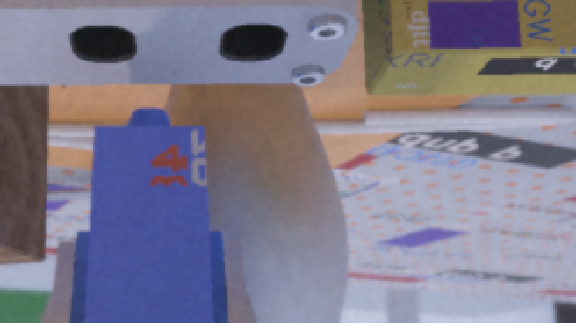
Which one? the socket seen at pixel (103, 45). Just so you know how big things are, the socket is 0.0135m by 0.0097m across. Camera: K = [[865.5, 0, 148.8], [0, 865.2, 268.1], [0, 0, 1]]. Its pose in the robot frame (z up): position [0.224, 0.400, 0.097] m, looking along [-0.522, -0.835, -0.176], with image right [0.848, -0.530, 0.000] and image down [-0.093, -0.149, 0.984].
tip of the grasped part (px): (149, 116)
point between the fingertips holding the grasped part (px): (149, 247)
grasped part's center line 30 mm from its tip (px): (149, 281)
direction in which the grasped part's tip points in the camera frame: [0.00, -0.98, 0.18]
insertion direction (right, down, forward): [0.00, -0.98, 0.18]
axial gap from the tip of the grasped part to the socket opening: 7.7 mm
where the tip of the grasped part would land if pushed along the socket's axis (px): (149, 75)
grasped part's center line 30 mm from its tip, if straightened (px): (149, 281)
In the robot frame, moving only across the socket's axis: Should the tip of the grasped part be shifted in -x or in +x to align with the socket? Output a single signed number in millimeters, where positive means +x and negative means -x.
+0.5
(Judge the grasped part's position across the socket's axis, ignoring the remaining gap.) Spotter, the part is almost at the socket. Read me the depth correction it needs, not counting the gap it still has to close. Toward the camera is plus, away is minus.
+12.7 mm
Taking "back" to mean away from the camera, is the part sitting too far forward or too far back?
too far back
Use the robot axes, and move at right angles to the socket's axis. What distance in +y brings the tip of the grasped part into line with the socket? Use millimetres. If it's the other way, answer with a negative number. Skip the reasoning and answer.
+15.0
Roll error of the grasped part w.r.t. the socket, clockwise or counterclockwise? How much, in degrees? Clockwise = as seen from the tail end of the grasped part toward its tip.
clockwise, 1°
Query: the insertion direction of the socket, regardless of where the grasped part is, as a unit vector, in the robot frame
[0.00, 0.00, -1.00]
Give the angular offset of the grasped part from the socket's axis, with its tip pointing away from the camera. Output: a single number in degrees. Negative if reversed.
0
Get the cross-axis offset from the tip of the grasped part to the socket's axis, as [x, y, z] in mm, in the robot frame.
[0.5, 15.0, 0.0]
